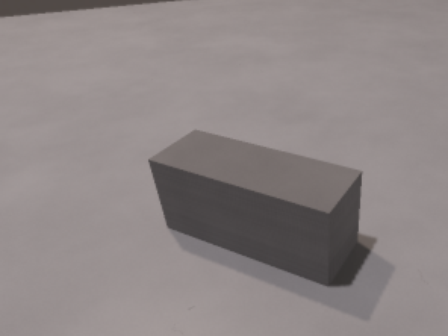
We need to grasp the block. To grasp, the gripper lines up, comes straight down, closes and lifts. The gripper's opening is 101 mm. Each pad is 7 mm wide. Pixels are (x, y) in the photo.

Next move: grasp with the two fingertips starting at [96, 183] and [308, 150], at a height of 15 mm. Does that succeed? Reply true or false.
false
